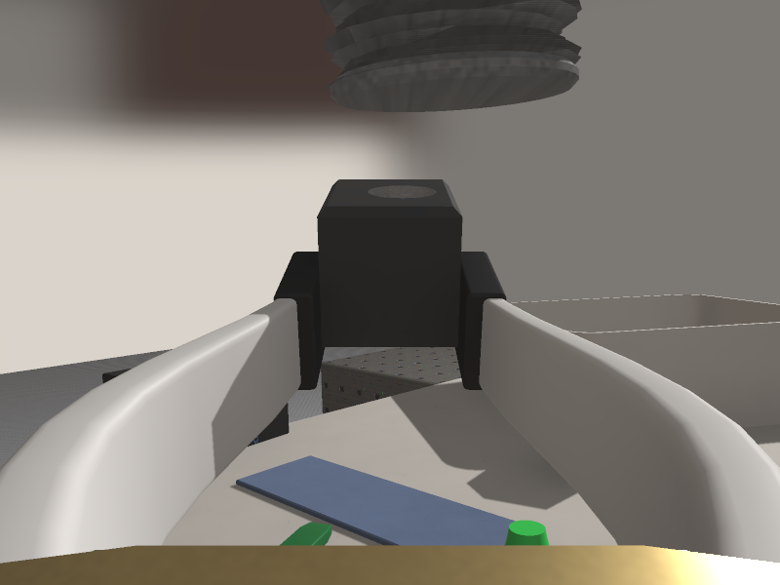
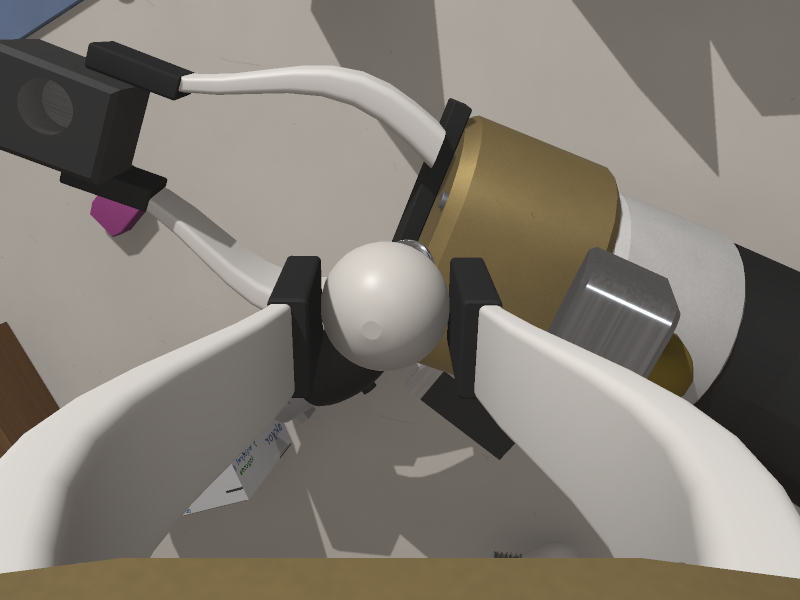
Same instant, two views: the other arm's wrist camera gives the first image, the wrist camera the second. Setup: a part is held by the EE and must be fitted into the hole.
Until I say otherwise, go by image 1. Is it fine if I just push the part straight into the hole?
Not yet. Tilt the part's back end 3.5° to the right and 10.5° toward the viewer, pivoting on its leading end. Move the part 4 mm to the left and 103 mm away from the viewer. Then guide it straight in.

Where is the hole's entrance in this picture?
[402, 191]

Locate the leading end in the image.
[452, 97]

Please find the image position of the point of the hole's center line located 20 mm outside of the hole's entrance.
[402, 93]

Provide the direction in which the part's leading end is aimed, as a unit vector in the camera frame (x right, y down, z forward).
[0.05, 0.99, 0.15]

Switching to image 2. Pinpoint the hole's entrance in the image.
[45, 106]

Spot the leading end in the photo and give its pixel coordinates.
[408, 264]

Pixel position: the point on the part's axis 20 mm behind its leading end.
[394, 289]

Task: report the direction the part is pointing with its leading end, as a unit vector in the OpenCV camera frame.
[0.17, -0.34, 0.92]

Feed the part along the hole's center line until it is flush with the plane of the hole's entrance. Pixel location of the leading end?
[406, 238]

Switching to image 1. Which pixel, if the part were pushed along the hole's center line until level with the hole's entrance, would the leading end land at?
[441, 476]
